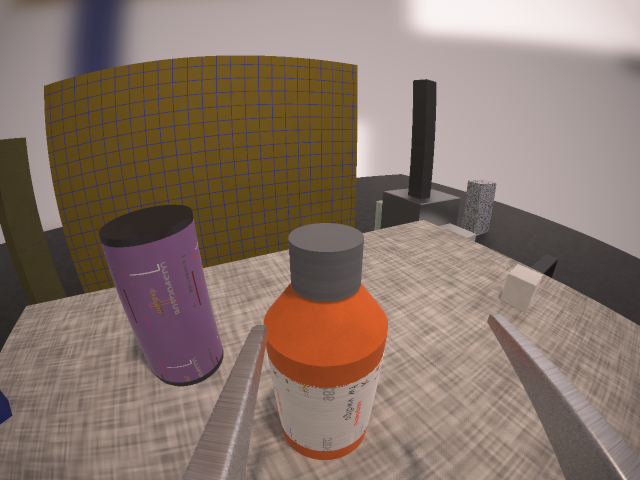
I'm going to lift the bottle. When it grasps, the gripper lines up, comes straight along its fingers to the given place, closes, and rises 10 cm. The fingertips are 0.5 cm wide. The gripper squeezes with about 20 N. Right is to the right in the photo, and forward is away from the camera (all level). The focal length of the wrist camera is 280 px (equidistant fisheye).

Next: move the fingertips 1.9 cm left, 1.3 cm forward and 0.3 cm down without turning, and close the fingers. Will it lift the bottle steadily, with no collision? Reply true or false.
false

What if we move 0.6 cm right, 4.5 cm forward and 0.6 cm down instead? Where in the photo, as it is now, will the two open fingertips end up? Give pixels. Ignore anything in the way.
(297, 273) and (452, 270)

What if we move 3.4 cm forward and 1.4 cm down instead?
(282, 302) and (447, 297)

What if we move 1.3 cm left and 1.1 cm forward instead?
(236, 307) and (445, 303)

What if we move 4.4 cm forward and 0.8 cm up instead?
(282, 247) and (447, 245)
